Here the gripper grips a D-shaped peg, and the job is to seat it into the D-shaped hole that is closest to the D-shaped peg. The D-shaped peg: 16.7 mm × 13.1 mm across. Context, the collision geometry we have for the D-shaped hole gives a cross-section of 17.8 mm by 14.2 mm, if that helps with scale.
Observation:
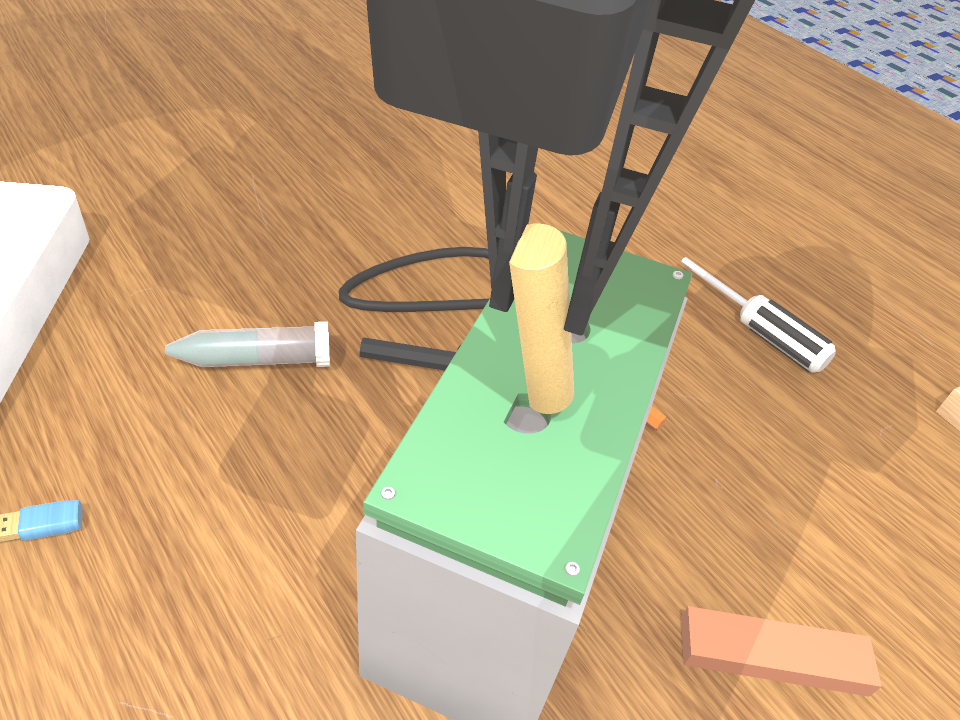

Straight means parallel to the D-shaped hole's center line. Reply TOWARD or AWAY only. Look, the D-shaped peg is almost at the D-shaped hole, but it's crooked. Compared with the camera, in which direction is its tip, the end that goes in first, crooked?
AWAY
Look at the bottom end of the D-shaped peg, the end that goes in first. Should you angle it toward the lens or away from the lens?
toward
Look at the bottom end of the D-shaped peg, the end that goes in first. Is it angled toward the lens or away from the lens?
away
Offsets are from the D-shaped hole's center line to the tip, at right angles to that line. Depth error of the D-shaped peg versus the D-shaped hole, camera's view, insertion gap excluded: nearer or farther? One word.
farther
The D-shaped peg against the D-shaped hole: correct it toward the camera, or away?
toward the camera
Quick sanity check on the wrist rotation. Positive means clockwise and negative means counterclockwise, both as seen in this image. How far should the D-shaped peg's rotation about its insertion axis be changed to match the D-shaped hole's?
3°
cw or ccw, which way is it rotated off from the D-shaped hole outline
ccw
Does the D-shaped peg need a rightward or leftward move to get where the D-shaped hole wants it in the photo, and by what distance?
Leftward, 6 mm
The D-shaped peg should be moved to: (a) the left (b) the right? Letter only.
a
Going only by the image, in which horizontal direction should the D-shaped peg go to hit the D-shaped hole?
Leftward
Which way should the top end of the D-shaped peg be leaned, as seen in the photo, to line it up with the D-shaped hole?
Right
